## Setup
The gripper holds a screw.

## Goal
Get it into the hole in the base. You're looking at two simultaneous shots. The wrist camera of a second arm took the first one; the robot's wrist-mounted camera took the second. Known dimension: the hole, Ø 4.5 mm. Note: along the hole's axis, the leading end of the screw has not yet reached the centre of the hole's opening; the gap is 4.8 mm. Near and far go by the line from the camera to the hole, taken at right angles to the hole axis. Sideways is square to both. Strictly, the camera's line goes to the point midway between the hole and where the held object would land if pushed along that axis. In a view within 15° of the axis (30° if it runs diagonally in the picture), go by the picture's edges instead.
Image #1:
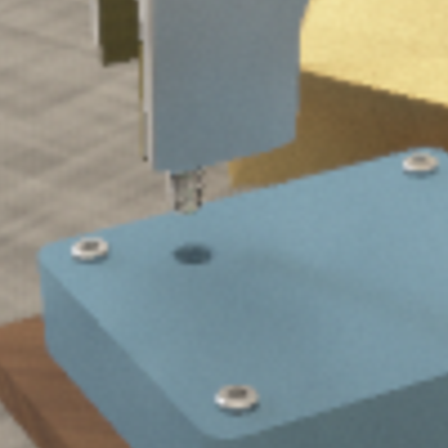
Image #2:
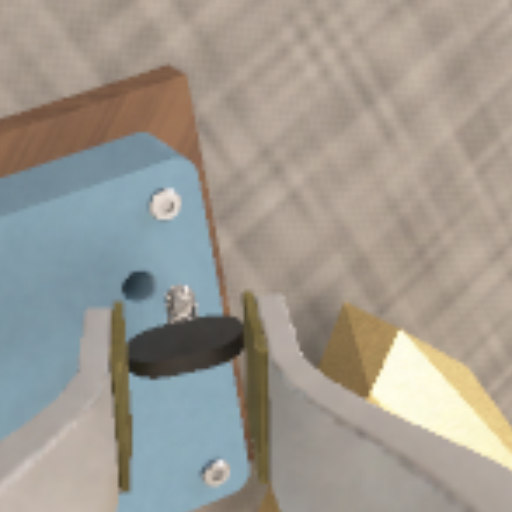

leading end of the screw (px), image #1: (185, 202)
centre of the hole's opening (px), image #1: (194, 254)
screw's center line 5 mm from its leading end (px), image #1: (185, 172)
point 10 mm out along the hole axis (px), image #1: (190, 175)
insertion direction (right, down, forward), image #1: [0.01, 0.83, 0.55]
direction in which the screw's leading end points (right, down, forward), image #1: [-0.05, 0.57, 0.82]
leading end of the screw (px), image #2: (180, 297)
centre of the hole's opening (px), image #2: (139, 287)
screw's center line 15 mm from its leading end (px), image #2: (185, 345)
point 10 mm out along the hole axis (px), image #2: (169, 318)
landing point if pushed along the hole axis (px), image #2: (166, 284)
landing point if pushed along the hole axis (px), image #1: (187, 239)
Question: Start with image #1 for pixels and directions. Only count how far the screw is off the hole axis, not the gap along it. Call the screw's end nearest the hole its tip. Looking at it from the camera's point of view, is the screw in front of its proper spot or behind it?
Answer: behind
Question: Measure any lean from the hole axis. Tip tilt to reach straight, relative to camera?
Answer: 22° toward the camera.
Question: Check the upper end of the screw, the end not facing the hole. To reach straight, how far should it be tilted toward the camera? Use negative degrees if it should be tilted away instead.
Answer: -22°
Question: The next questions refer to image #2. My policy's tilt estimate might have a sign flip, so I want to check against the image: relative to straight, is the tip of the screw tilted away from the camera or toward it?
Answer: The tip is tilted away from the camera.
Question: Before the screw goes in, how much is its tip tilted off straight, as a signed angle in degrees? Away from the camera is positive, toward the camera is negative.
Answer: +17°
